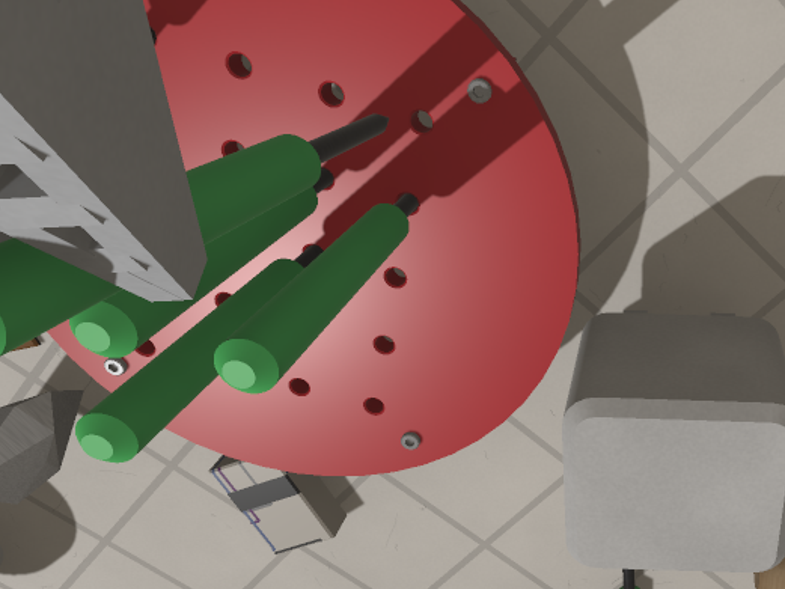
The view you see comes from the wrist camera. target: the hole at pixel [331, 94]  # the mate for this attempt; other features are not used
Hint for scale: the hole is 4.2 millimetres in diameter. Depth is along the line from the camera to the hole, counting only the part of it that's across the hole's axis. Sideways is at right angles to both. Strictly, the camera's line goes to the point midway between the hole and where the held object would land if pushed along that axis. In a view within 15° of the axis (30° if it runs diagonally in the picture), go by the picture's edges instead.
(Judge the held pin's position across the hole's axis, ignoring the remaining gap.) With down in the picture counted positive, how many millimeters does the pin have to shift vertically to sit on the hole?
-8.2 mm
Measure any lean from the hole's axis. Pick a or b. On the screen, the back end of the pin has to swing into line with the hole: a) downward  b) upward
a
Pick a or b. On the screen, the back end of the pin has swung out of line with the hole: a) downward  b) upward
b
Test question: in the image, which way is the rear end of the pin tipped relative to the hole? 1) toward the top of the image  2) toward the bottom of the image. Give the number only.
1
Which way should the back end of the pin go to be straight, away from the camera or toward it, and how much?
Toward the camera, 2 degrees.
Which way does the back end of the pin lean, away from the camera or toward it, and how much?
Away from the camera, 2 degrees.
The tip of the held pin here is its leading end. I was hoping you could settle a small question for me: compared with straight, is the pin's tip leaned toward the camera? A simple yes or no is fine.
Yes
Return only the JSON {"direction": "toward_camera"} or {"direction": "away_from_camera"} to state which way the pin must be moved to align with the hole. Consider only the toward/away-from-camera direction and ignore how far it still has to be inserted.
{"direction": "away_from_camera"}
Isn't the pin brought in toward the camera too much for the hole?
Yes
